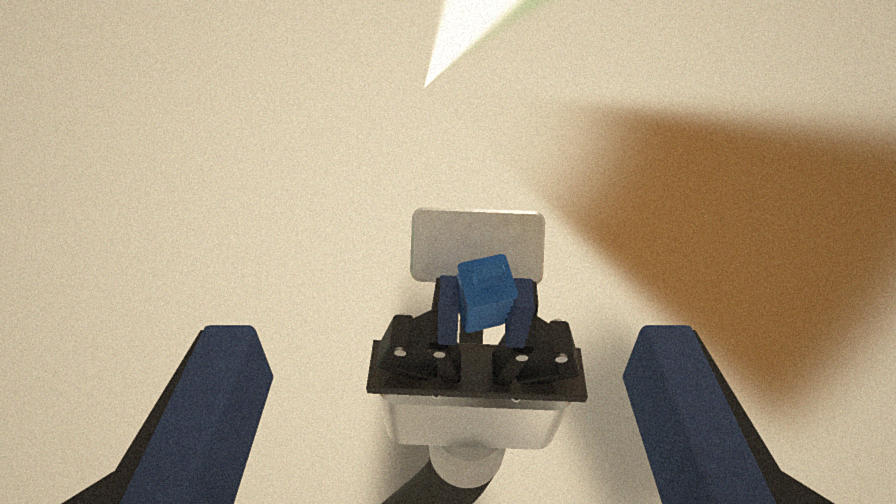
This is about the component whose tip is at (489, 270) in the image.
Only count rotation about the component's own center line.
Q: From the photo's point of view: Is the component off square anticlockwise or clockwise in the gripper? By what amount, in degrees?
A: anticlockwise, 15.9°
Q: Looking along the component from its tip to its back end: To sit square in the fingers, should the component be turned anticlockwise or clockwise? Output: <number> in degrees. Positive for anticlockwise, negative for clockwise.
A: -15.9
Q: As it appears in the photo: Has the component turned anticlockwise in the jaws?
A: yes
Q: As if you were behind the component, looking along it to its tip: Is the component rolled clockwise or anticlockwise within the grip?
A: clockwise
